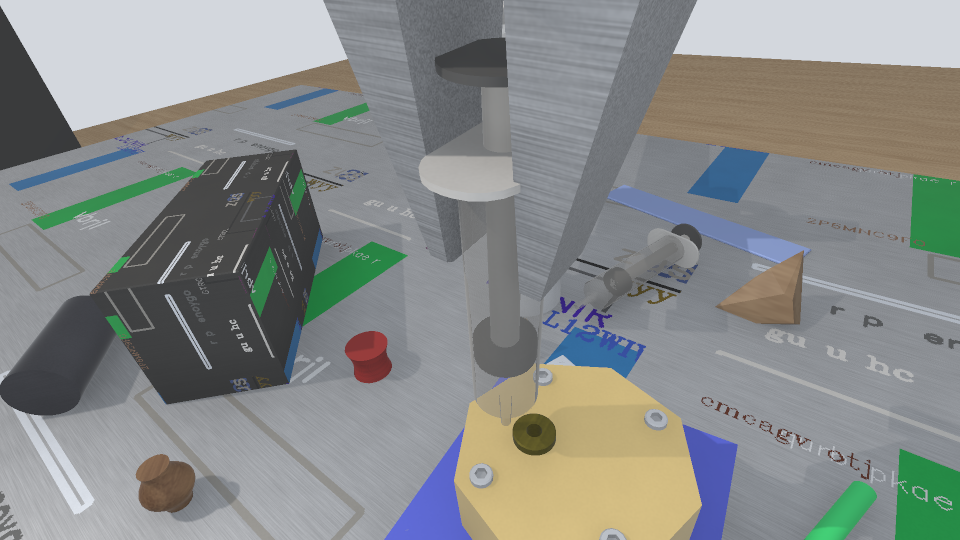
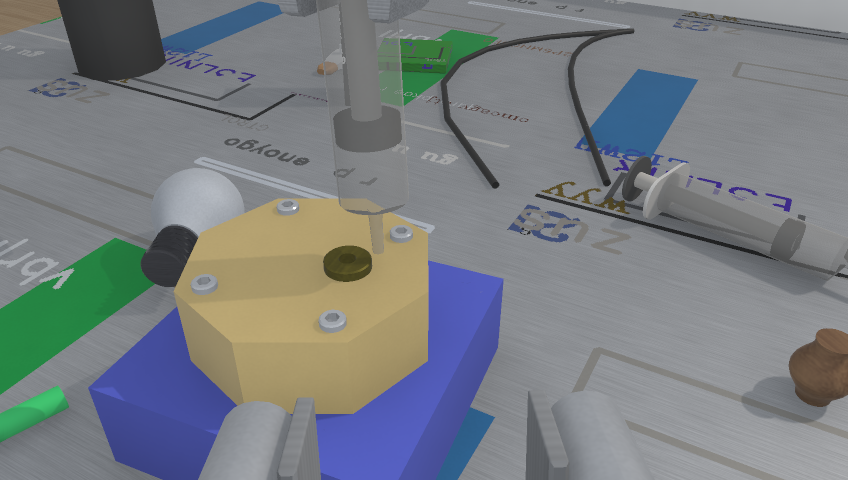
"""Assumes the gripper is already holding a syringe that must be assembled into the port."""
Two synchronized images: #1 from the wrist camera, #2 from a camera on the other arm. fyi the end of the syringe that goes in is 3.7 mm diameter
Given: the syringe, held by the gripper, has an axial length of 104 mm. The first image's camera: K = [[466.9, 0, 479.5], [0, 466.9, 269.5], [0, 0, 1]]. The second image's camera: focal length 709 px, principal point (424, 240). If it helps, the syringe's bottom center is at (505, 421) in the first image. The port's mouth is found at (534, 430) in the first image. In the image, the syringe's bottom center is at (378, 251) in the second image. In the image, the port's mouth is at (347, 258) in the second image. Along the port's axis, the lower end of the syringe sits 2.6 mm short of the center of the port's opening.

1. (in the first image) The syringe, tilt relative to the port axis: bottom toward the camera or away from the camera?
away
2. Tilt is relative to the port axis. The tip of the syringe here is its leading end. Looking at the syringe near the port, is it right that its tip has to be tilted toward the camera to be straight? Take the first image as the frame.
Yes
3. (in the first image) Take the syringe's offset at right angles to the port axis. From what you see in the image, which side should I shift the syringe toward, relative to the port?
The right
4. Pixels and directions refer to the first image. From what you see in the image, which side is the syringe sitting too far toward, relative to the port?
The left
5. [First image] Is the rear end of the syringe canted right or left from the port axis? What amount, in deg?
2° right
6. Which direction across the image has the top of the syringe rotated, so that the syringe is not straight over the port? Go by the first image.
Right
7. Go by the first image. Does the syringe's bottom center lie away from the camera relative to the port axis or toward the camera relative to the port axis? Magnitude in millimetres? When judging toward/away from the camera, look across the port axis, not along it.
1 mm away
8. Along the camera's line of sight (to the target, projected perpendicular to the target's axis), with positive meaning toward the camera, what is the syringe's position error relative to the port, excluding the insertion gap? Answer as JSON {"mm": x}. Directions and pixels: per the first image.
{"mm": -1}
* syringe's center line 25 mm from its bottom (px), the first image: (505, 369)
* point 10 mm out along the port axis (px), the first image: (533, 408)
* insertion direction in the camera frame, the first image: [0.07, 0.82, 0.57]
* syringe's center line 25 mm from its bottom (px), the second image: (371, 165)
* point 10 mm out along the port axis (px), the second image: (345, 227)
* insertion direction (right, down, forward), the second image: [0.00, 0.83, 0.57]
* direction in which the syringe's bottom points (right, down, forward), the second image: [0.04, 0.87, 0.50]
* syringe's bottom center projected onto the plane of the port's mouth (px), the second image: (378, 259)
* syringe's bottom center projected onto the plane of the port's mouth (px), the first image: (506, 427)
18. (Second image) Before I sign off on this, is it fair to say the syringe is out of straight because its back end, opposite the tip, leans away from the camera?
Yes
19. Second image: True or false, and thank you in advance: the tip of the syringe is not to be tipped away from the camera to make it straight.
False
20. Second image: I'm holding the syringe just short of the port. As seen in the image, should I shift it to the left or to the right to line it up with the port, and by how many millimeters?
To the left, 8 mm
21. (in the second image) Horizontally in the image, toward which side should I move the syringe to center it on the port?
The left.
